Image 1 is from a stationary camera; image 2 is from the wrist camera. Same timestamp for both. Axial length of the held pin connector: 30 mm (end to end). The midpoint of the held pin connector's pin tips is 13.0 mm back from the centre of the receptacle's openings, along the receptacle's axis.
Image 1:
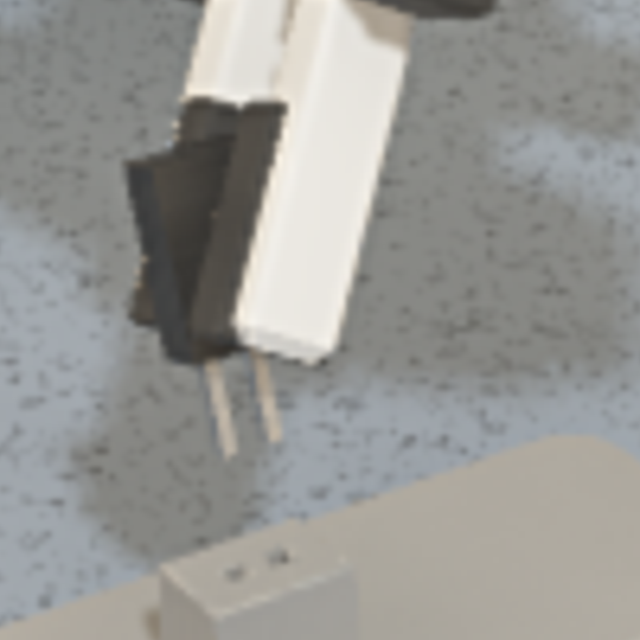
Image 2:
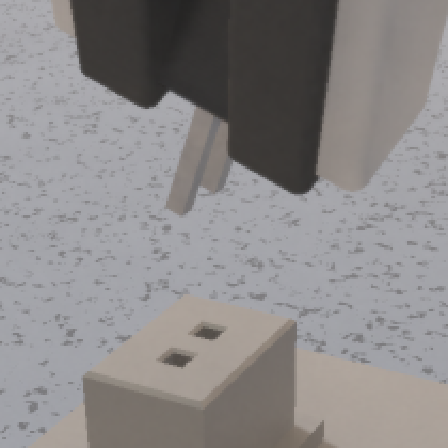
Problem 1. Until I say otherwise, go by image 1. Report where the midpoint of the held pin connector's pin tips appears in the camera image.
(249, 446)
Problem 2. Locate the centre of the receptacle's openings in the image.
(256, 564)
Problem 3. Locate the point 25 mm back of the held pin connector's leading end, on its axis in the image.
(197, 198)
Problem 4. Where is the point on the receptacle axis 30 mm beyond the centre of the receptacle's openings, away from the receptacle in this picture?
(248, 295)
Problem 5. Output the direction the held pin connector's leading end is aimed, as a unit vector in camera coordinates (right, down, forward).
[0.21, 0.97, 0.10]
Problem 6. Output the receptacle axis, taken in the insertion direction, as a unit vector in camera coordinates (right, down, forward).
[0.03, 0.92, 0.40]
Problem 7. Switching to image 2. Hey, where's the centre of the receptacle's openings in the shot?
(192, 343)
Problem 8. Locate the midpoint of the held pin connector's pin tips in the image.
(195, 197)
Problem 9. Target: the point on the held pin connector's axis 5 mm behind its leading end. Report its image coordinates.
(213, 141)
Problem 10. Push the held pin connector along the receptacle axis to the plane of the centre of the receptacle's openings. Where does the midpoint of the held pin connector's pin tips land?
(199, 345)
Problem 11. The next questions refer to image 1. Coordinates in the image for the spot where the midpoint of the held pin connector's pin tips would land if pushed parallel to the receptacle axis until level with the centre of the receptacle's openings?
(253, 560)
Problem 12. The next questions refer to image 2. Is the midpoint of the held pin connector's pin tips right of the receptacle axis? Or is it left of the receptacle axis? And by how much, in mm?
right, 0.6 mm
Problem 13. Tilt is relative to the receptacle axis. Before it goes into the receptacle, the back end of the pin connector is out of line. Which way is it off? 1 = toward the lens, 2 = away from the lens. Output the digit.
1
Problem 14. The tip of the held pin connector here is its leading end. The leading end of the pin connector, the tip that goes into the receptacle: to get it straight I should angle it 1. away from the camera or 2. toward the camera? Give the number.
2
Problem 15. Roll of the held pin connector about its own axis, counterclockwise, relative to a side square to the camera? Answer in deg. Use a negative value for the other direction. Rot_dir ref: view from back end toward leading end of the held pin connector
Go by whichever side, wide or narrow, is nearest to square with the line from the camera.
-22
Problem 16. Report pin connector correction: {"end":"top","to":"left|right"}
{"end":"top","to":"left"}
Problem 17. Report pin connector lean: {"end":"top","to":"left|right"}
{"end":"top","to":"right"}
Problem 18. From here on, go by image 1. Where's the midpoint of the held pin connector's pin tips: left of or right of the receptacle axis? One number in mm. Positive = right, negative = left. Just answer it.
-0.3
